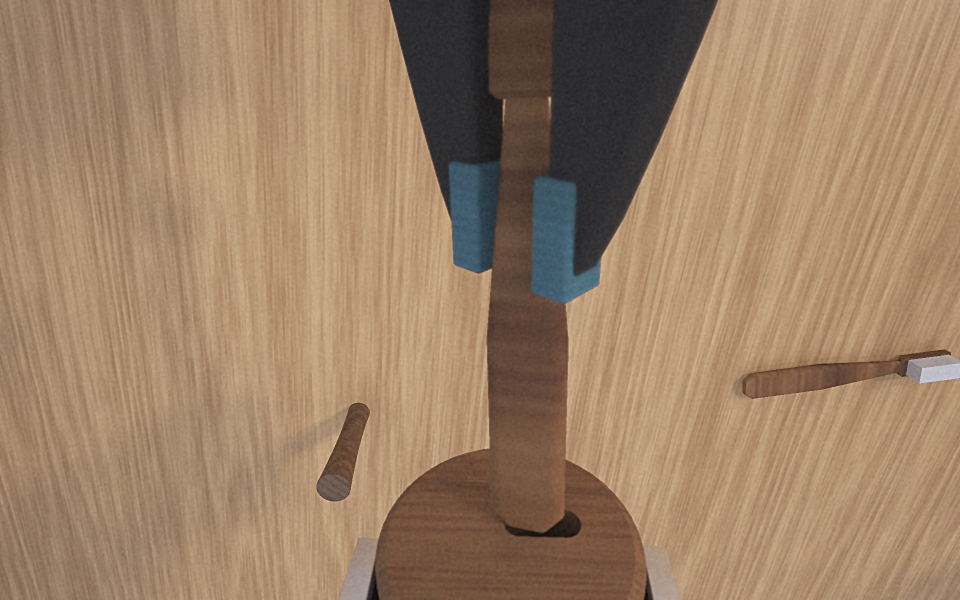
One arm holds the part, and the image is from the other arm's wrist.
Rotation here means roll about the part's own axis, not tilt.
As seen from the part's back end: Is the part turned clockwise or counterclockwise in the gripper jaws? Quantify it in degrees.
26 degrees counterclockwise

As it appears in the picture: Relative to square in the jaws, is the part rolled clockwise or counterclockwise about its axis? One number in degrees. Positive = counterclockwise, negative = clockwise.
26
